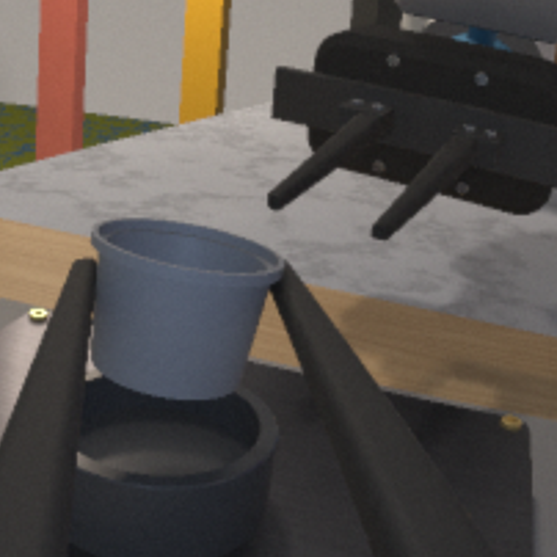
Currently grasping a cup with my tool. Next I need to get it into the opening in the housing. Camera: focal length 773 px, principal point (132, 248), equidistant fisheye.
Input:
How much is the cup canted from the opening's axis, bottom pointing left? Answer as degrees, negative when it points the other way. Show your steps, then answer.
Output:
Bottom at (165, 365)
20 mm back along its center line: (186, 259)
If it were straight, that would be at (173, 260)
The difference has a component of 12.3 px right
At about 5.86 px/mm, that's 12.3 / 5.86 = 2.1 mm
Its back end leans asin(2.1 / 20) = 6° that way, so its bottom points left
=> 6

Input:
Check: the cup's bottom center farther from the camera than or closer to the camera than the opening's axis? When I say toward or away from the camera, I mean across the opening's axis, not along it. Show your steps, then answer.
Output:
Bottom at (165, 365), opening at (157, 417)
Gap along the axis ≈ 12.8 mm
Pushed straight in, it lands at (161, 426)
Its miss has a component of 9.0 px closer to the camera
Scale that way ≈ 2.69 px/mm
Offset = 9.0 / 2.69 = 3.3 mm
=> closer

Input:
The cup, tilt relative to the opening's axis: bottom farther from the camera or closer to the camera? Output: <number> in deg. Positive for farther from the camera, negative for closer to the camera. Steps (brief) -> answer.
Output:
Bottom at (165, 365)
20 mm back along its center line: (186, 259)
If it were straight, that would be at (173, 260)
The difference has a component of 2.5 px farther from the camera
At about 1.87 px/mm, that's 2.5 / 1.87 = 1.3 mm
Its back end leans asin(1.3 / 20) = 4° that way, so its bottom points closer to the camera
=> -4
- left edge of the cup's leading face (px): (90, 352)
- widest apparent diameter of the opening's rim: 205 px
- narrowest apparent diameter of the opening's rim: 104 px
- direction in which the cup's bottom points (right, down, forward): [-0.16, 0.96, 0.25]
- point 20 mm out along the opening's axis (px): (165, 321)
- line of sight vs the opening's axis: 60°
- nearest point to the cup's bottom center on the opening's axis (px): (162, 357)
